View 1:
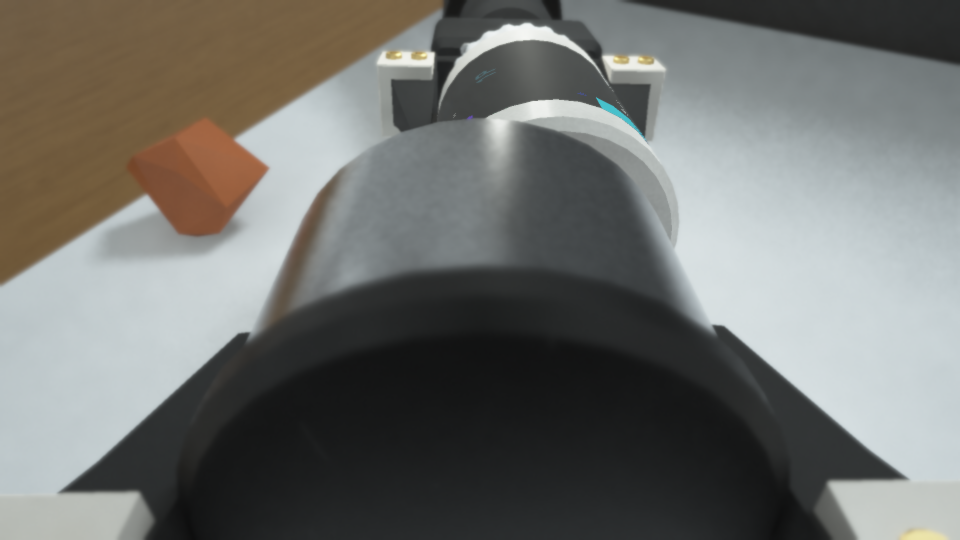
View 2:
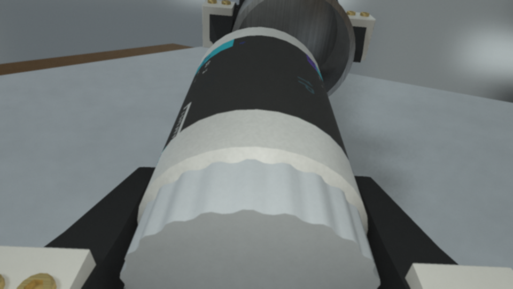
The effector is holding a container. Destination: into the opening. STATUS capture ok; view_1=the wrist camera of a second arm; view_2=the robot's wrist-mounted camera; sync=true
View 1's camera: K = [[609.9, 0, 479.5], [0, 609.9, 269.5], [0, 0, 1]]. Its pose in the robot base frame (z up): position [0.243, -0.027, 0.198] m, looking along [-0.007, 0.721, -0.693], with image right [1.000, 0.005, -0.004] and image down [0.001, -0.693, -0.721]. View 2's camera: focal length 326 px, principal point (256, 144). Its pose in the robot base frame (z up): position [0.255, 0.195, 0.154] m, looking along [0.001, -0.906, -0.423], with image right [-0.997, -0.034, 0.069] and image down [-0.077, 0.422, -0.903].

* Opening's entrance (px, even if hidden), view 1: (480, 297)
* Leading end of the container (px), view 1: (551, 245)
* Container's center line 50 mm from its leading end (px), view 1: (530, 149)
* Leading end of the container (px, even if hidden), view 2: (258, 88)
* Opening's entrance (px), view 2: (291, 54)
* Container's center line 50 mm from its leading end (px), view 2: (255, 166)
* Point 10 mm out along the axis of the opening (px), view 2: (292, 61)
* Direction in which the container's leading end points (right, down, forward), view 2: [0.02, -0.59, 0.81]
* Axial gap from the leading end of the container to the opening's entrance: 26 mm
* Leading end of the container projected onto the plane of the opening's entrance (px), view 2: (259, 66)
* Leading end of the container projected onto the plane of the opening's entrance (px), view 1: (568, 330)
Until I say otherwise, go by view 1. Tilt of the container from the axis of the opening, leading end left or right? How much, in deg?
Right, 1°
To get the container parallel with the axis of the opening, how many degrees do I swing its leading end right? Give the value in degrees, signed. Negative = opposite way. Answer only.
-1
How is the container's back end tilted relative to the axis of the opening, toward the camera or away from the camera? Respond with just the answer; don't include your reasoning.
Away
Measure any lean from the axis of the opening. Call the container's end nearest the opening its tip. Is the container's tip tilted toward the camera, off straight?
Yes.
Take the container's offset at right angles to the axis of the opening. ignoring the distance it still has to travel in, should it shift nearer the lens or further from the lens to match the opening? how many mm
nearer the lens, 9 mm
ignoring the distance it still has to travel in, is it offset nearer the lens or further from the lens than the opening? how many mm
further from the lens, 9 mm
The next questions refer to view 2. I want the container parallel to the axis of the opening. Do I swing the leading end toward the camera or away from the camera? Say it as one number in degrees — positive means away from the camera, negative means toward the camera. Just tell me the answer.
2
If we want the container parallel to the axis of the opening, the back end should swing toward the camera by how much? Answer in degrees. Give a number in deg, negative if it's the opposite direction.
2
